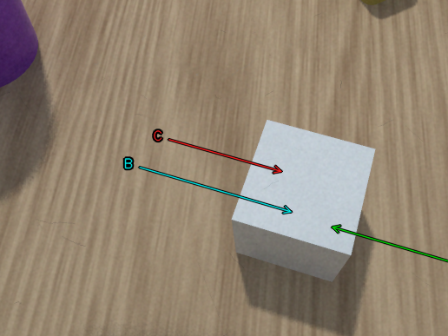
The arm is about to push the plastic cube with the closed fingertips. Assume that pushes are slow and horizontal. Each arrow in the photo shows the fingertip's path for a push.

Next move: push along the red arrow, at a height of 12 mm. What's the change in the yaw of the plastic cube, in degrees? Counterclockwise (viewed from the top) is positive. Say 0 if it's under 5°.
-19
